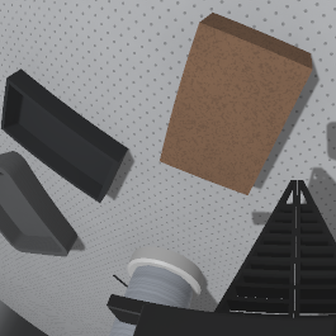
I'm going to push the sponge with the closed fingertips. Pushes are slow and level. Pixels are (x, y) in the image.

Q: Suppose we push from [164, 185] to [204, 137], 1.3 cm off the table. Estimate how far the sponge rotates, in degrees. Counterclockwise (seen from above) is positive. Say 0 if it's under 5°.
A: 0
